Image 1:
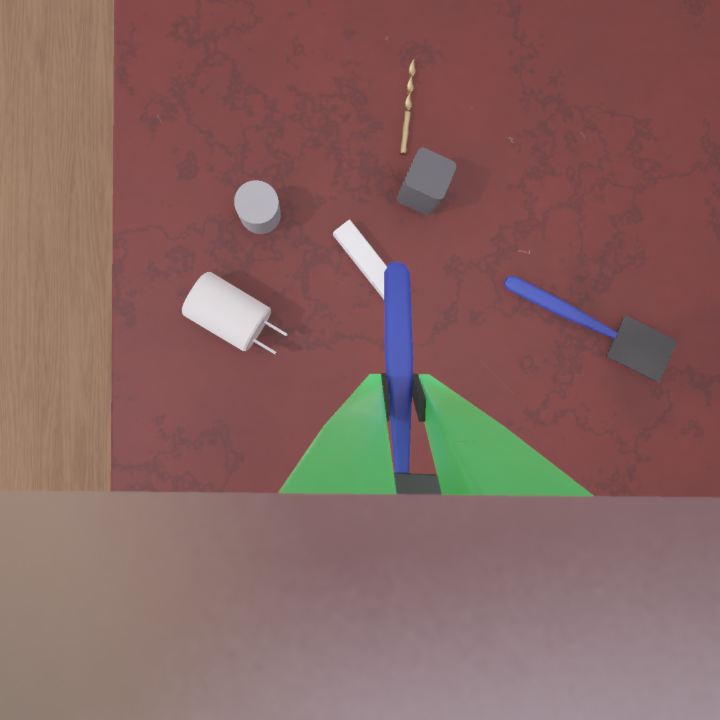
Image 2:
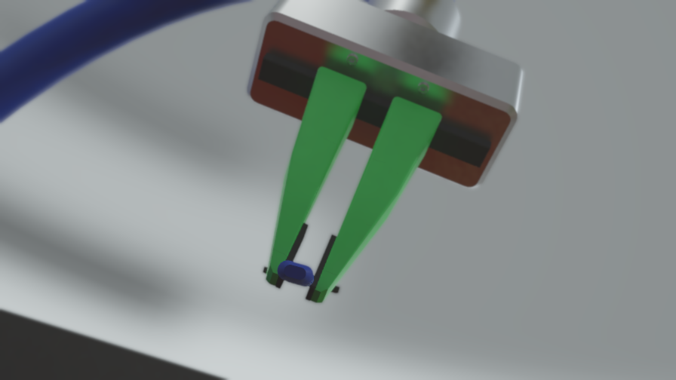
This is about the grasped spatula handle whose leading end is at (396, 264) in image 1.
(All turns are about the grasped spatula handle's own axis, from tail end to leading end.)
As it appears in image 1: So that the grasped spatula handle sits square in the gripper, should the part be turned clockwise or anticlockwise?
anticlockwise
